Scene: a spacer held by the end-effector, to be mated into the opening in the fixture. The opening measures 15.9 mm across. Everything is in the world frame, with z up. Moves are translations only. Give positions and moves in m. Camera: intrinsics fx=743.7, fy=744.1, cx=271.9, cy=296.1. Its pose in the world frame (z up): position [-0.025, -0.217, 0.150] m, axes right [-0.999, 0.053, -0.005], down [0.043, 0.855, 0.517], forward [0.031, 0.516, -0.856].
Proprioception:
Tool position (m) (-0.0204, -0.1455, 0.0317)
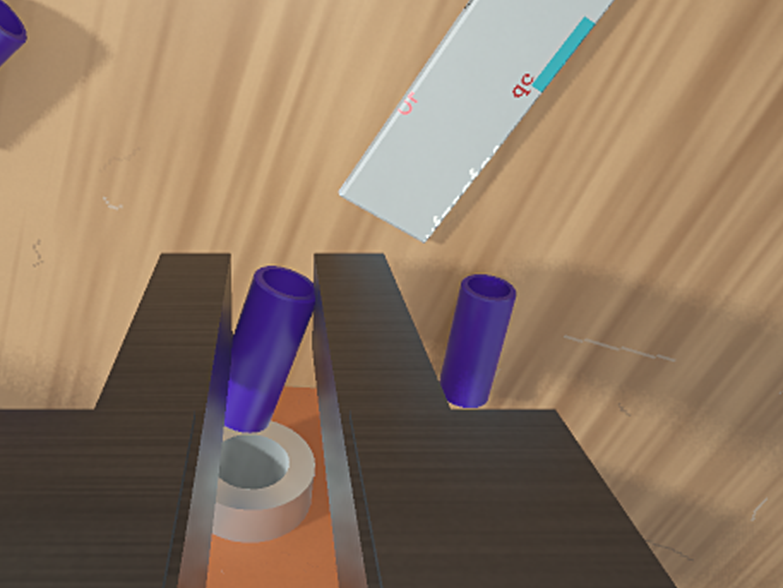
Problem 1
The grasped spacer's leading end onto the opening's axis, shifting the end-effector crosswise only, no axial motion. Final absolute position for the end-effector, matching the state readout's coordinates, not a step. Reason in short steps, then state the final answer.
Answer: Now at (-0.0204, -0.1455, 0.0317)
Move by (-0.0025, 0.0003, 0.0001)
x: -0.0204 - 0.0025 = -0.0229
y: -0.1455 + 0.0003 = -0.1452
z: 0.0317 + 0.0001 = 0.0318
Final answer: (-0.0229, -0.1452, 0.0318)
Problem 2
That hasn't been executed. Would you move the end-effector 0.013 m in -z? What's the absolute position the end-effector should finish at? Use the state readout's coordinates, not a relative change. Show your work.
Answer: Now at (-0.0204, -0.1455, 0.0317)
Move by (0.0000, 0.0000, -0.0130)
x: -0.0204 + 0.0000 = -0.0204
y: -0.1455 + 0.0000 = -0.1455
z: 0.0317 - 0.0130 = 0.0187
Final answer: (-0.0204, -0.1455, 0.0187)
